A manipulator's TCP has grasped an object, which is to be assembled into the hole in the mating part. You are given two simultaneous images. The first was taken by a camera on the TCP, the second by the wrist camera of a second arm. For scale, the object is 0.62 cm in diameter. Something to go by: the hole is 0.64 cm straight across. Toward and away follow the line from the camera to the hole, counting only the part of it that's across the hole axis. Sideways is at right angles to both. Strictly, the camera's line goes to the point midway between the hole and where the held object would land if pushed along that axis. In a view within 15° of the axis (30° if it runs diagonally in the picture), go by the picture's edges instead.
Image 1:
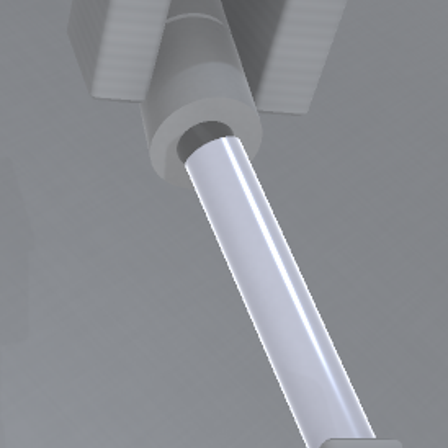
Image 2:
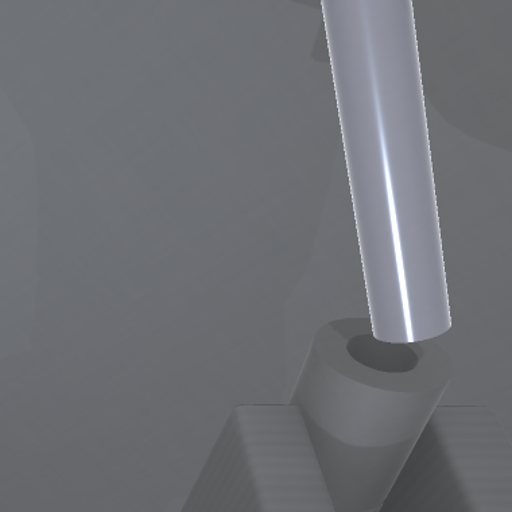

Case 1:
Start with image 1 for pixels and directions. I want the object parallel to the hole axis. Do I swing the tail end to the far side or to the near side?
Near side
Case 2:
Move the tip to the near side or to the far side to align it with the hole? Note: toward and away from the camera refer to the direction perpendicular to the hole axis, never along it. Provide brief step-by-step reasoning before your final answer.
Image 1: tip at x=212, y=154, hole at x=205, y=144
Image 2: tip at x=411, y=328, hole at x=381, y=352
Let g be the gap along the axis, d the offset away from image 1's camera, and s the offset to the right in image 1
s ≈ 0.5 mm
In image 1 it looks 1.2 mm out along the axis: 0.62 g + 0.78 d = 1.2
In image 2 it looks 1.4 mm across the axis (right is positive): -0.89 d - 0.45 s = 1.4
Solving: g = 4.2 mm, d = -1.8 mm
Answer: Far side
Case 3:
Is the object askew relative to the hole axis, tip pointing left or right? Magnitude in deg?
Left, 8°
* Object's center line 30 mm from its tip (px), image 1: x=321, y=400
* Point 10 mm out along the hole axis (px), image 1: x=220, y=201
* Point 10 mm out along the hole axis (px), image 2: x=422, y=265
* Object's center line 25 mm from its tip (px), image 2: x=373, y=60
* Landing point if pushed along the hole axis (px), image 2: x=394, y=364
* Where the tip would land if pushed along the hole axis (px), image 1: x=206, y=131
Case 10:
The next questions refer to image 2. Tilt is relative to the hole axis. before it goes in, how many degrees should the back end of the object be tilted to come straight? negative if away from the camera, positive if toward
+4°
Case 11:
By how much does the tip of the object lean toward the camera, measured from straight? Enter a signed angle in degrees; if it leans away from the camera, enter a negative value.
4°
